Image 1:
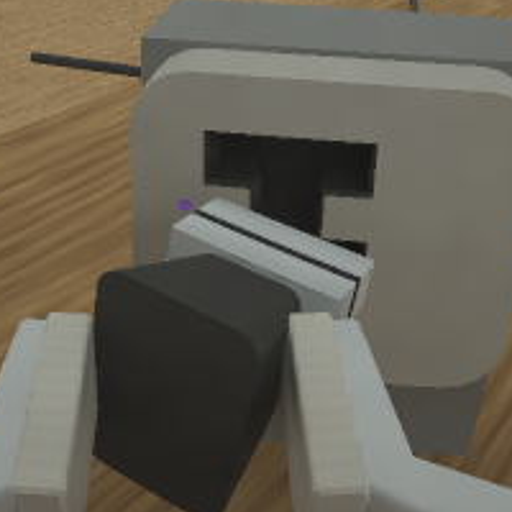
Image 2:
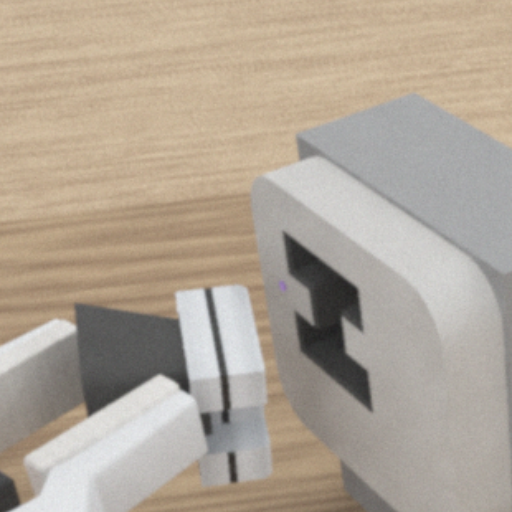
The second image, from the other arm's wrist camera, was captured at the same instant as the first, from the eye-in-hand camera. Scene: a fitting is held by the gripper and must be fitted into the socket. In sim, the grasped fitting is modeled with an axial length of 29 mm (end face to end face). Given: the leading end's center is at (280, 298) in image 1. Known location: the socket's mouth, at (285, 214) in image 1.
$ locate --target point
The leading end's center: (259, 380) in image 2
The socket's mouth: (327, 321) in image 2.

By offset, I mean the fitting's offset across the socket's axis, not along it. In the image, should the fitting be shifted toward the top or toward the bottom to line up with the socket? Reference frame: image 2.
Toward the top

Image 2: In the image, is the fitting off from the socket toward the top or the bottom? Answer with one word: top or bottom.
bottom

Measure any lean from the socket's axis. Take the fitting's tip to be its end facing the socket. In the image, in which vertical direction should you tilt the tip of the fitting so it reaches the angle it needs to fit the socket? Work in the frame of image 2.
Up

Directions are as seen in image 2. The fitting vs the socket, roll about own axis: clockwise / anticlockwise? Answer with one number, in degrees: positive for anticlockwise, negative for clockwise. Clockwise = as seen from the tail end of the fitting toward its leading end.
-7.1

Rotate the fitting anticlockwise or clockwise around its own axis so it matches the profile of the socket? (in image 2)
Anticlockwise

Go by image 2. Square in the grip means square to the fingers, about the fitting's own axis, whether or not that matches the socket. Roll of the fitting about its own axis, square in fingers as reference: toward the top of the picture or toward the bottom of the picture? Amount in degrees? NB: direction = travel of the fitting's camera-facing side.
9.1° down

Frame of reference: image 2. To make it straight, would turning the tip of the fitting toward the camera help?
No

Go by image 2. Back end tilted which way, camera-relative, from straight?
Away from the camera.

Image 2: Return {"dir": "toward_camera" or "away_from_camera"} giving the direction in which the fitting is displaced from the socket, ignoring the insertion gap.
{"dir": "away_from_camera"}

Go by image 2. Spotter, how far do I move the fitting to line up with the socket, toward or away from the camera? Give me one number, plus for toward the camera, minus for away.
+2 mm

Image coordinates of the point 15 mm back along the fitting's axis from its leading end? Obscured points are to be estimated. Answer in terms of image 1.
(226, 348)

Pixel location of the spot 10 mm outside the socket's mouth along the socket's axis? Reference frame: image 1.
(278, 247)

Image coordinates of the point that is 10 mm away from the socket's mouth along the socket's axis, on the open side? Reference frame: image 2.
(278, 341)

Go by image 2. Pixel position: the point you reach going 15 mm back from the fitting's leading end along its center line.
(173, 391)

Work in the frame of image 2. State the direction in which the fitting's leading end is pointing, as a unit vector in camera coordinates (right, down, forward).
[0.97, -0.13, 0.18]

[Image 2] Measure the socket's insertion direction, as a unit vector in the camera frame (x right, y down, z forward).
[0.82, -0.37, 0.43]

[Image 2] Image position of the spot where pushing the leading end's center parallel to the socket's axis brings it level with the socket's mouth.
(334, 348)

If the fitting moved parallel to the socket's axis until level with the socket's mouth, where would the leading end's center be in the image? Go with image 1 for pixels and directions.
(291, 243)
